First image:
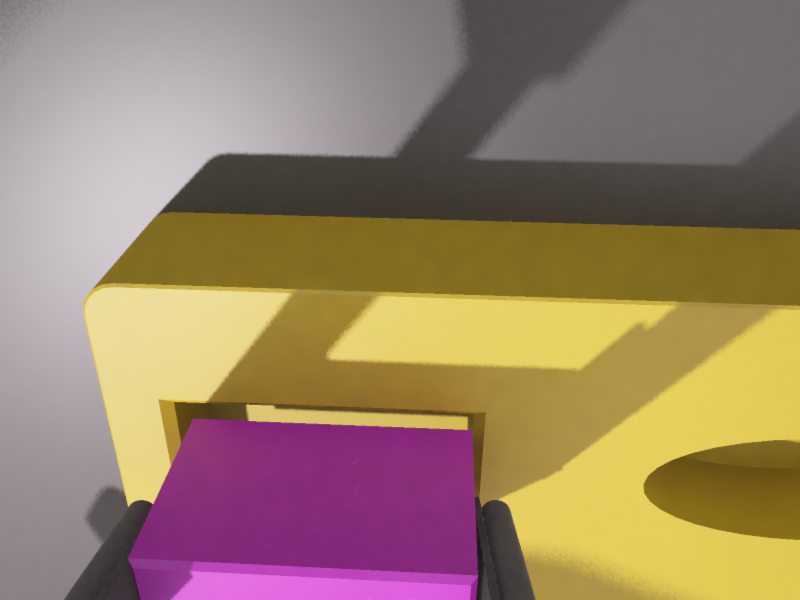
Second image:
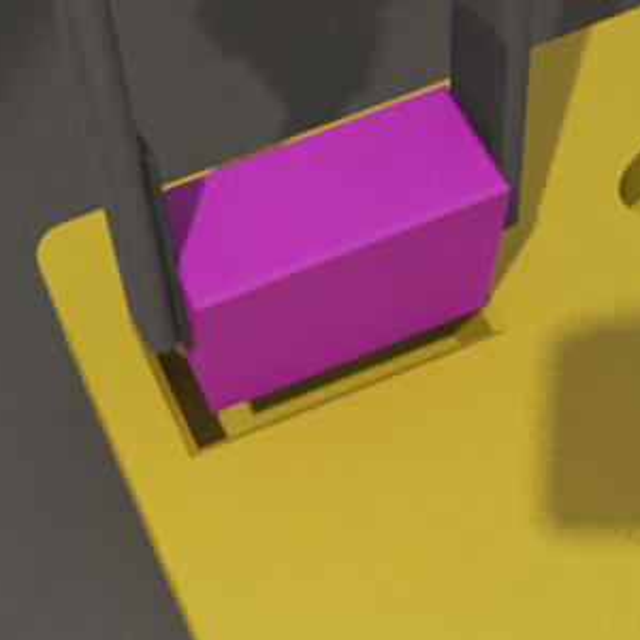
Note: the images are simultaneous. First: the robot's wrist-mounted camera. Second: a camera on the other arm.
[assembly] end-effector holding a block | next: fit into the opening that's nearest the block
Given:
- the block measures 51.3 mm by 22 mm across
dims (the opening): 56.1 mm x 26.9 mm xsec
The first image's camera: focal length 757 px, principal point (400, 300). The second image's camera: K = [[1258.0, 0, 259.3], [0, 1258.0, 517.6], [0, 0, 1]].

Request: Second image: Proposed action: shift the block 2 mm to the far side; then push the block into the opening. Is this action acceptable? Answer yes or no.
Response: No. That move goes the wrong way. Shift the block 2 mm to the near side. Then guide it straight in.
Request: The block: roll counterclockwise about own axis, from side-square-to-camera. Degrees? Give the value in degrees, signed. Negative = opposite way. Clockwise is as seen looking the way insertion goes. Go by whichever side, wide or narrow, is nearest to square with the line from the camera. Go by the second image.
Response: 25
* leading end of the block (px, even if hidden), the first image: (334, 466)
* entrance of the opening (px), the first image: (324, 470)
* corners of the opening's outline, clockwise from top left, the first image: (170, 408), (474, 420), (466, 527), (189, 514)
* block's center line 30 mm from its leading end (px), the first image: (309, 597)
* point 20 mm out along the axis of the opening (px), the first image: (306, 551)
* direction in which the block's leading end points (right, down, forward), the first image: [0.06, -0.49, 0.87]
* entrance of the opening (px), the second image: (316, 322)
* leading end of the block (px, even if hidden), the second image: (324, 312)
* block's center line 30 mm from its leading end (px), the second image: (325, 208)
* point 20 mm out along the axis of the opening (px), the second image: (315, 256)
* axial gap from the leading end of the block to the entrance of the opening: 0 mm
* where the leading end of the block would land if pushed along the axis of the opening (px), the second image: (324, 313)
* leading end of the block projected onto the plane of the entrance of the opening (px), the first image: (334, 465)
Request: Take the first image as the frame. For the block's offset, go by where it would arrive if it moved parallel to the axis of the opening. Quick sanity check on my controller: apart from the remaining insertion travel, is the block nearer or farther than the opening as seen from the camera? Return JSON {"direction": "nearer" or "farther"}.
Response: {"direction": "nearer"}
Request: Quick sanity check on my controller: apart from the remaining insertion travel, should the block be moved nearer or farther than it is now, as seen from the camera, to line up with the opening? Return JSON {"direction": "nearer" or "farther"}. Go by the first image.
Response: {"direction": "farther"}
